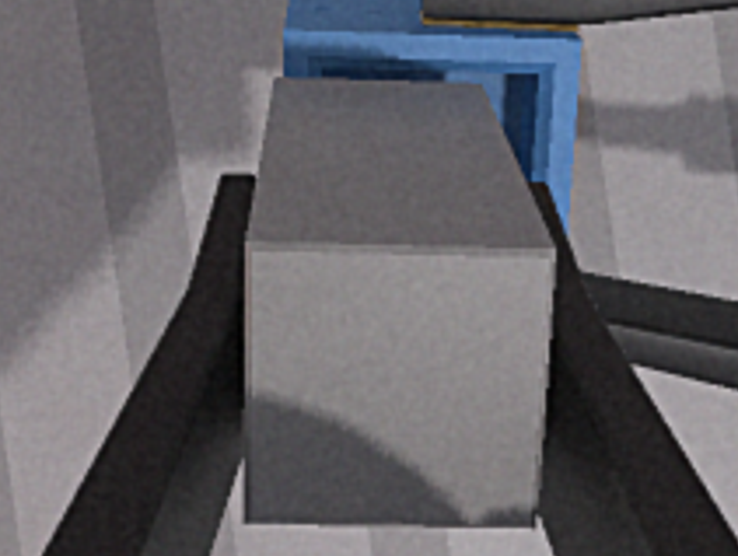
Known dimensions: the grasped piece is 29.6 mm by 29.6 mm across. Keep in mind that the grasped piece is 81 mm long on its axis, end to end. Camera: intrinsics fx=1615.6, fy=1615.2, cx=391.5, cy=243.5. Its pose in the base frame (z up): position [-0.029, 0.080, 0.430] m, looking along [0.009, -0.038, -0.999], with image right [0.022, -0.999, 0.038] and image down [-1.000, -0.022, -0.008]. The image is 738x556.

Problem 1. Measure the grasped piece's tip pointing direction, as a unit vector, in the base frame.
[0.30, 0.01, -0.95]

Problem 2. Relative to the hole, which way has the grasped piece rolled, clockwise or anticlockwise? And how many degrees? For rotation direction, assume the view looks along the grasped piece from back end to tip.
0°

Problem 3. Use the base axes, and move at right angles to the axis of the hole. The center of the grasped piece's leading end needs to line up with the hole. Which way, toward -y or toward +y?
-y

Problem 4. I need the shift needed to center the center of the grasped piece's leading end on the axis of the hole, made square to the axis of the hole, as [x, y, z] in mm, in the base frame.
[0.2, -7.6, 0.0]

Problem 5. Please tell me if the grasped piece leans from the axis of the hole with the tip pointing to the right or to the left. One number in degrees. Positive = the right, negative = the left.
0

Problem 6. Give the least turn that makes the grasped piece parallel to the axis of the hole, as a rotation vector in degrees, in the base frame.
[0, 0, 0]

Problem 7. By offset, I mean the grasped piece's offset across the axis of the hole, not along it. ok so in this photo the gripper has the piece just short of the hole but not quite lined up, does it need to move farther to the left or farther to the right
farther to the right

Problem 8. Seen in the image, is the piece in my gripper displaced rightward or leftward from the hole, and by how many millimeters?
Leftward, 7.6 mm
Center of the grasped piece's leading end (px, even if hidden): [374, 179]
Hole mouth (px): [426, 179]
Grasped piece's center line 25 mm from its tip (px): [379, 228]
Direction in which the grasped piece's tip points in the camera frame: [-0.04, -0.29, 0.96]
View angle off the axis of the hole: 15°
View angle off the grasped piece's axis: 15°
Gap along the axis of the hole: 0.1 mm
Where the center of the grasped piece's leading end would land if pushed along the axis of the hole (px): [374, 179]
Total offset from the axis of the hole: 7.6 mm
